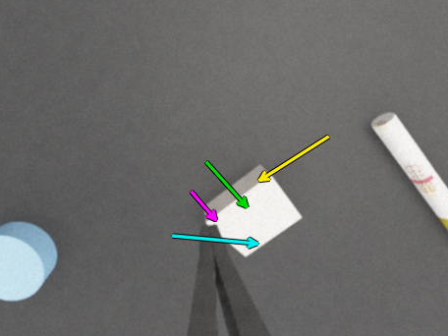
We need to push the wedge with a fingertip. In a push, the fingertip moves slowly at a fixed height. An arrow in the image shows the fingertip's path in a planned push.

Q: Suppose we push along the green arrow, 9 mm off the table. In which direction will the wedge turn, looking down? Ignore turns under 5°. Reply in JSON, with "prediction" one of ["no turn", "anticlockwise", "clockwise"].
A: {"prediction": "no turn"}
